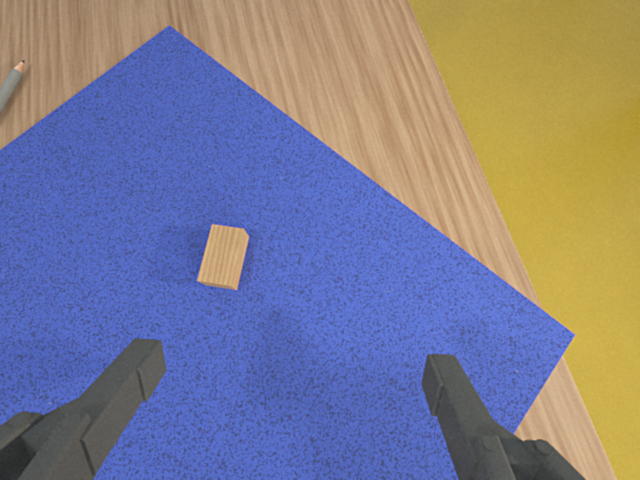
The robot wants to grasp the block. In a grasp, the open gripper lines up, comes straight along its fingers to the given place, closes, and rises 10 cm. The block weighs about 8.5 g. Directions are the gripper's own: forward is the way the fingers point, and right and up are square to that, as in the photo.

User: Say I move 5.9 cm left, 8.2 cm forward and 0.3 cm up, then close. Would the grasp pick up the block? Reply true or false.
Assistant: true
